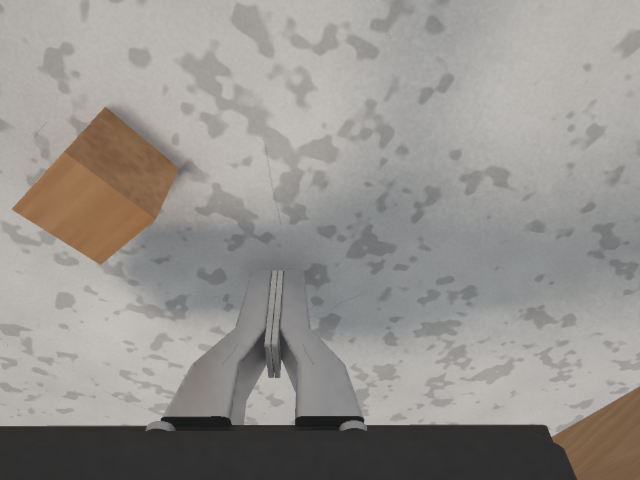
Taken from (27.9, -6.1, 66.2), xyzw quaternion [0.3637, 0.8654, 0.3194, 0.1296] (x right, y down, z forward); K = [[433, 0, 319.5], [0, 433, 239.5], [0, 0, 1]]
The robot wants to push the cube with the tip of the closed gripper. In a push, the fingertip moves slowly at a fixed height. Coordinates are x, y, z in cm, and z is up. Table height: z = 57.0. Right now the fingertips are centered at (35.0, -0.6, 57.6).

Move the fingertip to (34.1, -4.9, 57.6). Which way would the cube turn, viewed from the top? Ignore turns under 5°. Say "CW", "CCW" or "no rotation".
CCW

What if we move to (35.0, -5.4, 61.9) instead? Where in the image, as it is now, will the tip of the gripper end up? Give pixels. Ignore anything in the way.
(30, 337)

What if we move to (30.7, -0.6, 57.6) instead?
(397, 198)

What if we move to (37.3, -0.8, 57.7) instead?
(225, 321)

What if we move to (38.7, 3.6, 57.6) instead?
(300, 391)

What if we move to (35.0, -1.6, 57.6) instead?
(251, 270)
